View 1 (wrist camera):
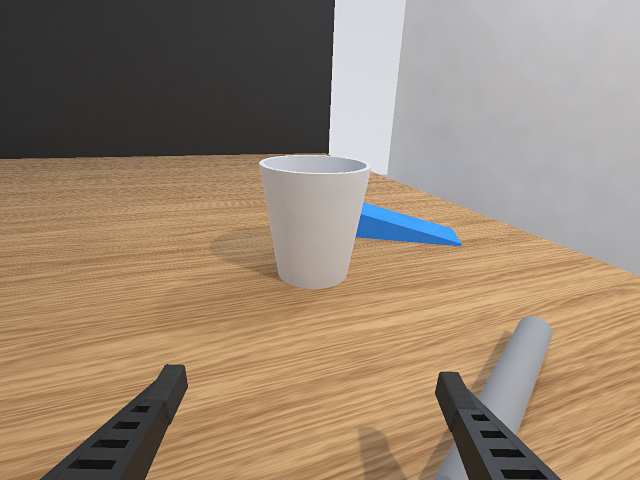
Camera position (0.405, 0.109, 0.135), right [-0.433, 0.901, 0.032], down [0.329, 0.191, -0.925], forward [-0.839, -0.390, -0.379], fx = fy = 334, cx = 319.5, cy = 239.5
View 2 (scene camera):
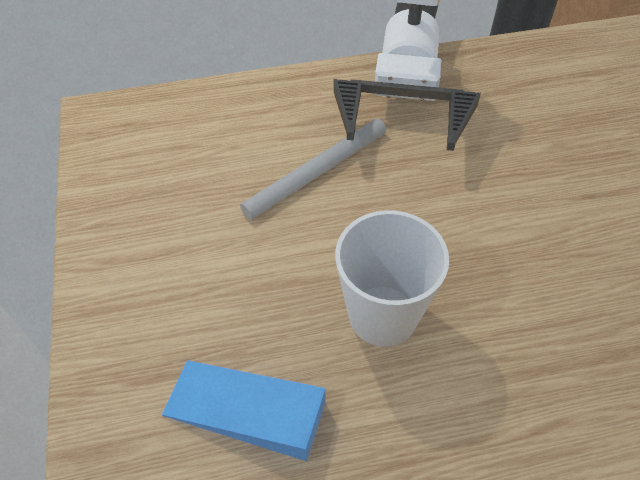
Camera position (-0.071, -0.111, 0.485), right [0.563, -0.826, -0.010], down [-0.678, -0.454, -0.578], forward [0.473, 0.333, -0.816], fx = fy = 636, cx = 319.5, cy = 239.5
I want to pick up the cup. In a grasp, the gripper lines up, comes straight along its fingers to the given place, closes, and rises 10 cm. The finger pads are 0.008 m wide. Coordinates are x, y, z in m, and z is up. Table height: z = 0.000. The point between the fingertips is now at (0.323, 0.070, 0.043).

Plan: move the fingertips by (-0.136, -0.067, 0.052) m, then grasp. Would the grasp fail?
No

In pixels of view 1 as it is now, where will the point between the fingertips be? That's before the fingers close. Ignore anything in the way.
(316, 161)

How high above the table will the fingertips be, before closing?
0.096 m

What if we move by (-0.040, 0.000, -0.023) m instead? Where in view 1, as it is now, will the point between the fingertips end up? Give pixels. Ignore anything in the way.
(348, 360)

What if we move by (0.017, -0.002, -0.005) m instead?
(281, 425)
